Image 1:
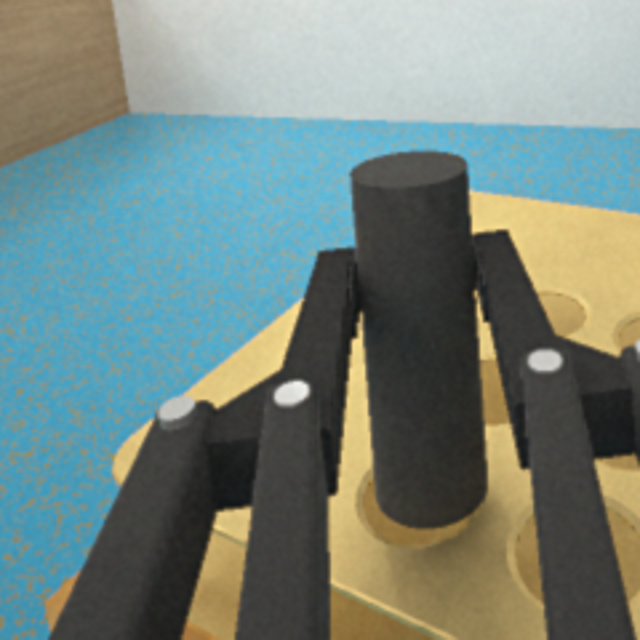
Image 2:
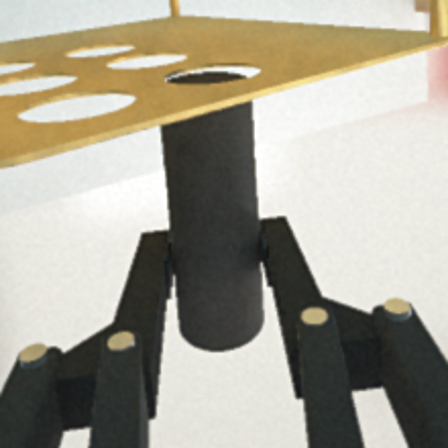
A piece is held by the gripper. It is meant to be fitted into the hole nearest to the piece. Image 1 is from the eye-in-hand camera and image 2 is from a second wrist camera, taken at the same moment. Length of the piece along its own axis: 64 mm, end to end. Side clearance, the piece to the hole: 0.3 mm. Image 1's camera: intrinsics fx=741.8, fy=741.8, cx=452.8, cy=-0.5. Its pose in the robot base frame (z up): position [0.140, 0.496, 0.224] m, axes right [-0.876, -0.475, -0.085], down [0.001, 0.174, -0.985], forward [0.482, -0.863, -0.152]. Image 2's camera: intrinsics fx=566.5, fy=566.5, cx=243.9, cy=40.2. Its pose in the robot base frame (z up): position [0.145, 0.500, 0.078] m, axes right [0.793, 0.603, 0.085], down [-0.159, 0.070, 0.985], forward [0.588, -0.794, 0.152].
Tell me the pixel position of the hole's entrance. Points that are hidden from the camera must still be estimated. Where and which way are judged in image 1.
[421, 490]
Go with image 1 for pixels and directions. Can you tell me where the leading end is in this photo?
[431, 484]
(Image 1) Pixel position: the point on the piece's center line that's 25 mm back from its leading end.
[423, 363]
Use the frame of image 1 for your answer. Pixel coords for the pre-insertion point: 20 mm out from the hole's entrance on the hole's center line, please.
[411, 399]
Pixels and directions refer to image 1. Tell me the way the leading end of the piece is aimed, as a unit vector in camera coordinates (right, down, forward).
[0.07, 0.99, 0.08]
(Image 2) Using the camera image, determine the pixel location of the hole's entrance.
[213, 79]
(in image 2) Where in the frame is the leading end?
[204, 84]
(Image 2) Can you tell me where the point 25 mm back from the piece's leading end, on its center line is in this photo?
[211, 181]
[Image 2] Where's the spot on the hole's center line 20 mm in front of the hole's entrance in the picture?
[221, 160]
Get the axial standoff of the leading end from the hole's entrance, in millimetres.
1
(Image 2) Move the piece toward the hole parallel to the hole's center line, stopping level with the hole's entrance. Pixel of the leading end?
[203, 80]
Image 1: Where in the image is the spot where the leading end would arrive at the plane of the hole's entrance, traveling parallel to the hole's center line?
[432, 488]
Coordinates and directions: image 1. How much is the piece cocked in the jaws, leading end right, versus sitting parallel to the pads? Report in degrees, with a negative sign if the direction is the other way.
-1
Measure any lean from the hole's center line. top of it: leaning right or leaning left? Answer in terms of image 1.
right
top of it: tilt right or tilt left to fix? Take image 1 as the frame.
left
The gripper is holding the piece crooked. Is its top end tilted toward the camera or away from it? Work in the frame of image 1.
away
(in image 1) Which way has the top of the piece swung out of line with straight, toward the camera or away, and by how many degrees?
Away from the camera, 4°
